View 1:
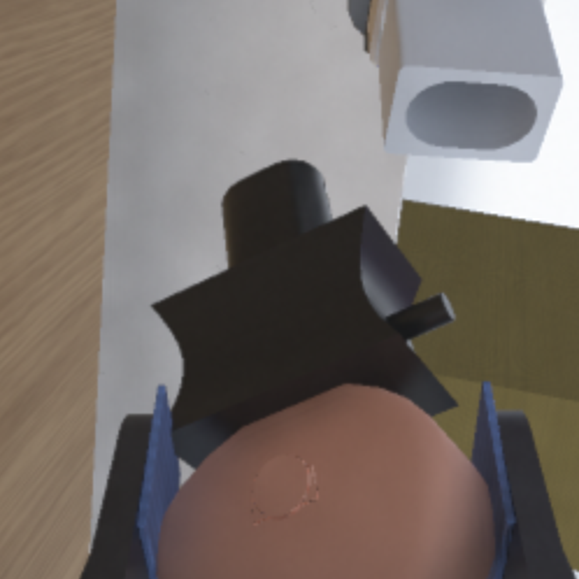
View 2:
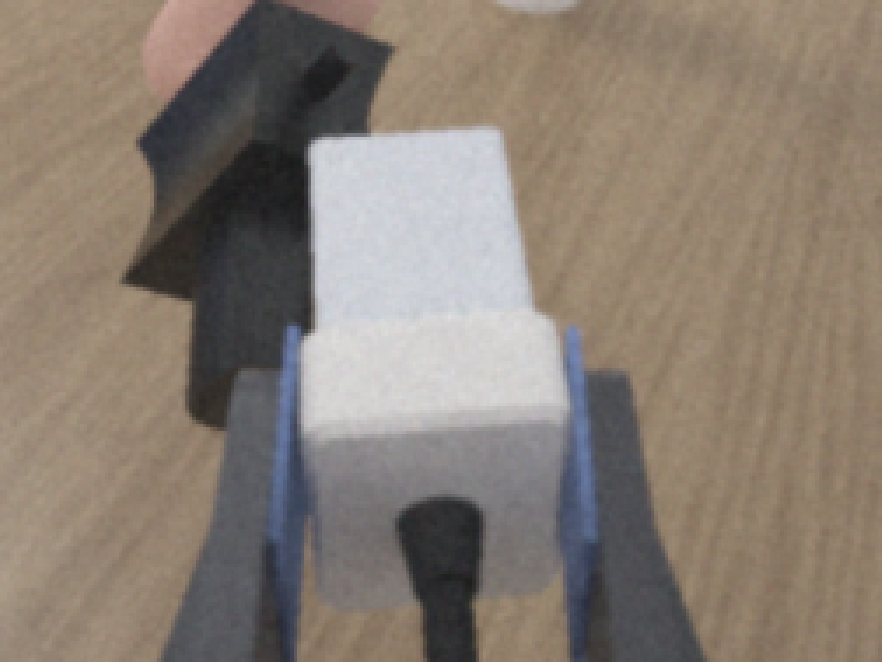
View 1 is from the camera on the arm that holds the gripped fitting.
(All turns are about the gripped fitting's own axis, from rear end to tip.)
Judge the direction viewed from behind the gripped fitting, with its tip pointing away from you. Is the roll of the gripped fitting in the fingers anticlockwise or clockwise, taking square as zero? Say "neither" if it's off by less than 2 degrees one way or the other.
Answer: anticlockwise

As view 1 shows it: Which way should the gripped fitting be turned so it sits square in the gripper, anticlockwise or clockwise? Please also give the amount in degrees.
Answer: clockwise, 26.8 degrees

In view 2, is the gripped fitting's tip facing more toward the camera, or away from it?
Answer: toward

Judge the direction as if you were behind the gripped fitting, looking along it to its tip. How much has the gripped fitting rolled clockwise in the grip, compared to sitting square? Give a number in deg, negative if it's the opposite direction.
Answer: -26.8
